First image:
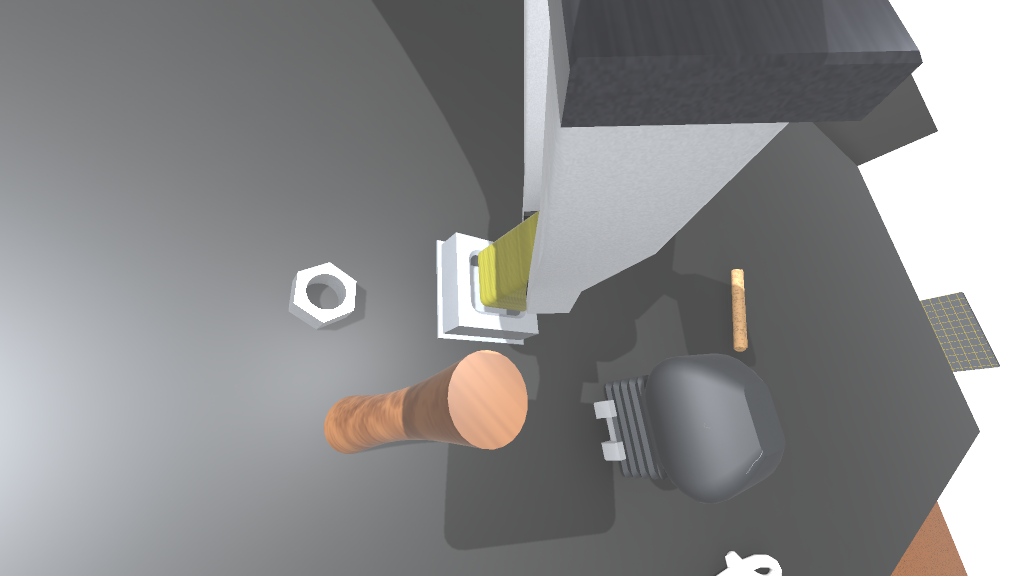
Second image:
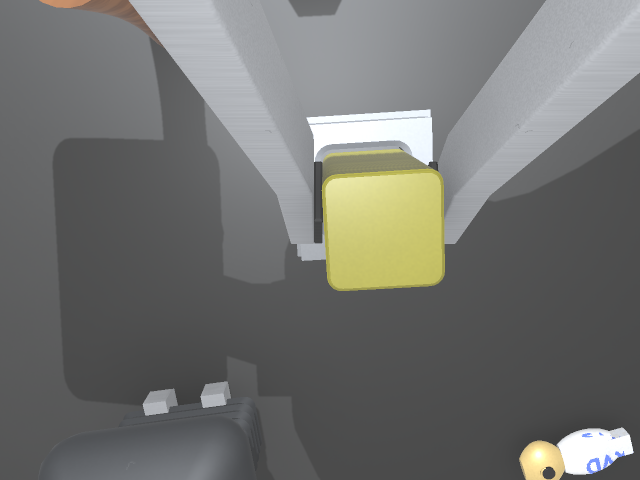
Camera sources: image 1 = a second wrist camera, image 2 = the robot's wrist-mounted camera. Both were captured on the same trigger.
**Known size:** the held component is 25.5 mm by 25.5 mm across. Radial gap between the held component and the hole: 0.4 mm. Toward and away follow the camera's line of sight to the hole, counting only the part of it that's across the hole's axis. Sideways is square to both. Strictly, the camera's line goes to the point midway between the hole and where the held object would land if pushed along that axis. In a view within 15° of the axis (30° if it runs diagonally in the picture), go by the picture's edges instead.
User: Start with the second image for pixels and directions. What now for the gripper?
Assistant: It's lined up and straight, so slide it straight in.
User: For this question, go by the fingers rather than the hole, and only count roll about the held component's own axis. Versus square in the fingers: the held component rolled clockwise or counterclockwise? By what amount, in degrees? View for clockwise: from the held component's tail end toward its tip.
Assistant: 4° counterclockwise
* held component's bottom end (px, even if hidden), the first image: (502, 282)
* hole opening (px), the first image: (498, 284)
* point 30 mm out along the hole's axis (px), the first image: (542, 260)
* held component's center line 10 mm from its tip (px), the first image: (515, 274)
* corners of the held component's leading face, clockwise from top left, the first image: (478, 252), (521, 262), (525, 310), (480, 304)
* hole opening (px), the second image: (365, 191)
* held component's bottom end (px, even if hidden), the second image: (366, 192)
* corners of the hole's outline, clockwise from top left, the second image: (319, 150), (406, 145), (408, 230), (325, 235)
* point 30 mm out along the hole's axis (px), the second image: (372, 207)
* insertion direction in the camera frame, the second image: [0.01, -0.23, 0.97]
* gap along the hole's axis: 2.7 mm
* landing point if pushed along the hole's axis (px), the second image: (365, 191)
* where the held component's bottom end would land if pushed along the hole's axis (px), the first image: (498, 284)
